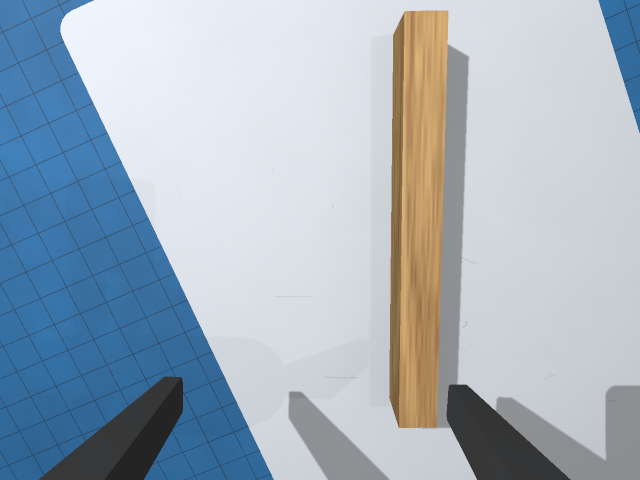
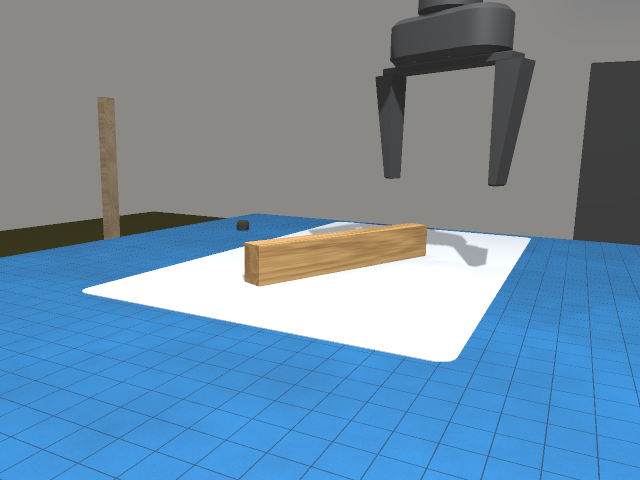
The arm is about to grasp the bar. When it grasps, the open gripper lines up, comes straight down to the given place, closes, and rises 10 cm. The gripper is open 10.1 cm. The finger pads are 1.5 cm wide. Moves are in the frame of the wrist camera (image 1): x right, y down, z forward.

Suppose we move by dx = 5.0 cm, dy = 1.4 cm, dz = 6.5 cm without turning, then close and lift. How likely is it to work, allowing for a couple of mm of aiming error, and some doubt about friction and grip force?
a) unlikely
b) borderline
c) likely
c

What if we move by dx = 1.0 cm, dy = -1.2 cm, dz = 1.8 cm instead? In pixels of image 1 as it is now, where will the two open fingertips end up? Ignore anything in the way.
(220, 348) and (458, 355)

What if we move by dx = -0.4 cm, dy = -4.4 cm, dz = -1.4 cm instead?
(157, 282) and (447, 290)

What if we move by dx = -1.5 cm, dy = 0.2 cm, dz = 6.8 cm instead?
(195, 351) and (381, 356)

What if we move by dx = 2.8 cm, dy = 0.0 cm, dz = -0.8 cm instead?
(252, 401) and (530, 409)

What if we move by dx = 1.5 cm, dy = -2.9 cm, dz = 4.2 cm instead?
(243, 301) and (452, 306)

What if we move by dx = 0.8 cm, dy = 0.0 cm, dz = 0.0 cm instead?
(203, 393) and (468, 400)

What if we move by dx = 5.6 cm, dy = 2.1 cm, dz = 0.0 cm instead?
(328, 447) and (593, 454)
